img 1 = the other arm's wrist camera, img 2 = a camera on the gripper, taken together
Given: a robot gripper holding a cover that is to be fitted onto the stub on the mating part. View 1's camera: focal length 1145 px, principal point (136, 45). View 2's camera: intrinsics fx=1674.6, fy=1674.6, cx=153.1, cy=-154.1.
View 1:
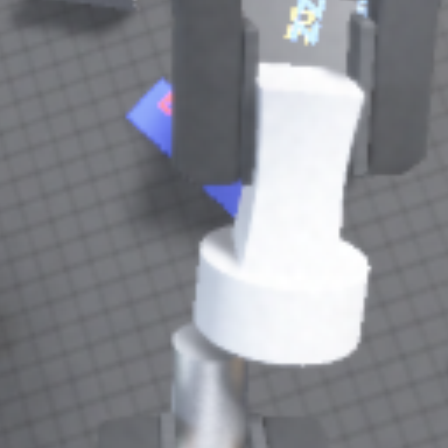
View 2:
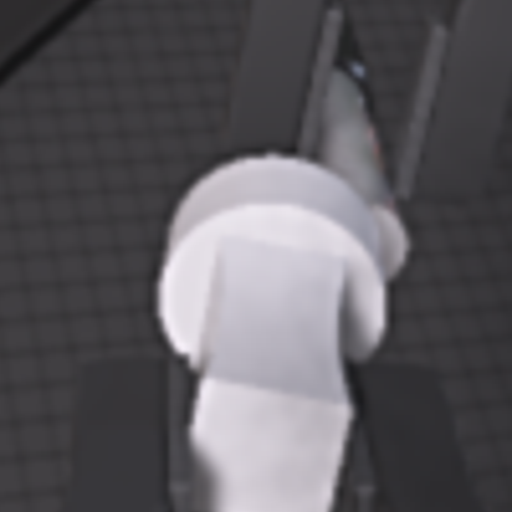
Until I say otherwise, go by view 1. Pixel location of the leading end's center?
(275, 326)
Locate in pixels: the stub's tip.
(210, 340)
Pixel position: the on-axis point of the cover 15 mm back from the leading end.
(290, 199)
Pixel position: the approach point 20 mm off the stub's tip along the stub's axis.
(214, 173)
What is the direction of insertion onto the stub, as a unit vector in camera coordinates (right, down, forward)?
[0.00, 0.96, 0.29]
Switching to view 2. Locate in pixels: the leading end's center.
(275, 251)
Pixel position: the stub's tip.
(358, 246)
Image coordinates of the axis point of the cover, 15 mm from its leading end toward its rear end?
(269, 349)
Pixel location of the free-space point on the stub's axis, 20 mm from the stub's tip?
(387, 366)
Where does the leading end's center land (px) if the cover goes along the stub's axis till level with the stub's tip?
(274, 245)
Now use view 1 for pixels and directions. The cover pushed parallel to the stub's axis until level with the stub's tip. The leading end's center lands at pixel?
(275, 335)
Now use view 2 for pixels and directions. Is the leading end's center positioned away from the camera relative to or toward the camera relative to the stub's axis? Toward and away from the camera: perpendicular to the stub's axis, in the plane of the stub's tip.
toward
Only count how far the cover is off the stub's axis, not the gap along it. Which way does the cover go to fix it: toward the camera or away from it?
Away from the camera, 1.5 mm.
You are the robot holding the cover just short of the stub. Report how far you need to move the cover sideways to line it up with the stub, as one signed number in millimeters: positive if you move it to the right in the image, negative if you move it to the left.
+7.2 mm
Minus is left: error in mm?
-7.2 mm
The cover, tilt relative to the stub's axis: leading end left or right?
right
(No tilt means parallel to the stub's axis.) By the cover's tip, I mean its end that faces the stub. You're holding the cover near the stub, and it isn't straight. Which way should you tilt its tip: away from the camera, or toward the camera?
away
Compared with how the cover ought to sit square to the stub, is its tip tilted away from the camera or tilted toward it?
Toward it
